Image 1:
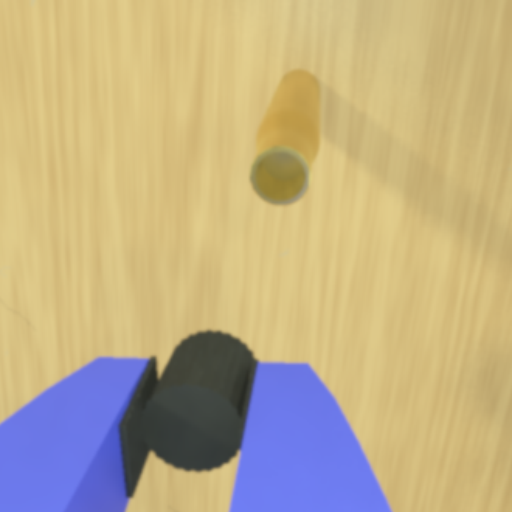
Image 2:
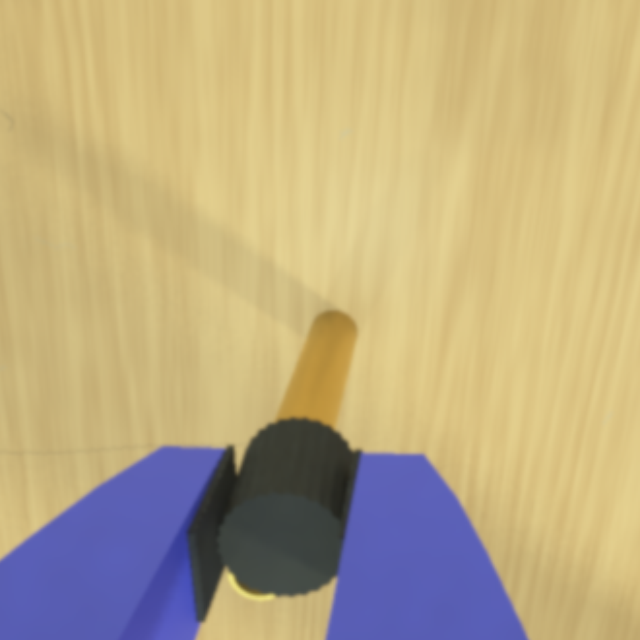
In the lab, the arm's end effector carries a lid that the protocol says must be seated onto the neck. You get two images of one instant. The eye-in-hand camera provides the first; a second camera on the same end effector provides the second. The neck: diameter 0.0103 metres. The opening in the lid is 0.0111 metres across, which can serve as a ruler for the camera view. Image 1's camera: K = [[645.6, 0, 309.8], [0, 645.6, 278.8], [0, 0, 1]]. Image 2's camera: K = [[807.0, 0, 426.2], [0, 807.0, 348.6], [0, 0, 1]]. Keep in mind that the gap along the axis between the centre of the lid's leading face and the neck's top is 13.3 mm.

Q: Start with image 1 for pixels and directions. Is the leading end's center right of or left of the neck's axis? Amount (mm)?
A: Left, 2.5 mm

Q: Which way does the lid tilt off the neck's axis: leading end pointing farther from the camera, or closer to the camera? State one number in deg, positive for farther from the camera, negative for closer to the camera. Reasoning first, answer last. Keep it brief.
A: Leading end at (214, 370)
10 mm back along its center line: (201, 403)
If it were straight, that would be at (204, 405)
The difference has a component of 0.8 px closer to the camera
At about 5.45 px/mm, that's 0.8 / 5.45 = 0.1 mm
Its back end leans asin(0.1 / 10) = 1° that way, so its leading end points farther from the camera
Final answer: +1

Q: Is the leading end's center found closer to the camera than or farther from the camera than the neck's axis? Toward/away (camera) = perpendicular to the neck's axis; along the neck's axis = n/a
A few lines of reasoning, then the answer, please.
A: Image 1: leading end at (214, 370), neck at (280, 176)
Image 2: leading end at (300, 465), neck at (258, 576)
Let g be the gap along the axis, d the offset away from image 1's camera, and s the offset to the right in image 1
s ≈ -2.5 mm
In image 1 it looks 33.5 mm out along the axis: 0.26 g + 0.96 d + 0.04 s = 33.5
In image 2 it looks -14.9 mm out along the axis: 0.66 g - 0.75 d + 0.04 s = -14.9
Solving: g = 13.3 mm, d = 31.4 mm
Final answer: Farther

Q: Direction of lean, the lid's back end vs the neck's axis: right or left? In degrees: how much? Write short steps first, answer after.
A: Leading end at (214, 370)
10 mm back along its center line: (201, 403)
If it were straight, that would be at (204, 405)
The difference has a component of 2.9 px left
At about 6.61 px/mm, that's 2.9 / 6.61 = 0.4 mm
Its back end leans asin(0.4 / 10) = 2° that way, so its leading end points right
Final answer: Left, 2°

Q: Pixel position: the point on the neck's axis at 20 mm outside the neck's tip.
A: (272, 214)

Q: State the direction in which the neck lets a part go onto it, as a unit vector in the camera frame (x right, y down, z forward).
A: [0.01, -0.40, 0.92]

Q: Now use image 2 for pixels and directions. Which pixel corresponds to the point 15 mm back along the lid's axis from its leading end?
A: (285, 537)

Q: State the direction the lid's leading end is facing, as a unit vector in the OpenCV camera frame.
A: [-0.02, -0.43, 0.90]

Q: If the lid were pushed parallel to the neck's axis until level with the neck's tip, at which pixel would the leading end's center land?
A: (314, 417)

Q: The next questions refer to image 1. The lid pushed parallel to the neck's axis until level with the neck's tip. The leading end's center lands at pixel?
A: (225, 332)

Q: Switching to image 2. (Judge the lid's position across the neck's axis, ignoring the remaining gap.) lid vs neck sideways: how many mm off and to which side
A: 1.1 mm, right

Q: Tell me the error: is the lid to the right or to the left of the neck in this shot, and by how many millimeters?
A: To the right, 1.1 millimeters
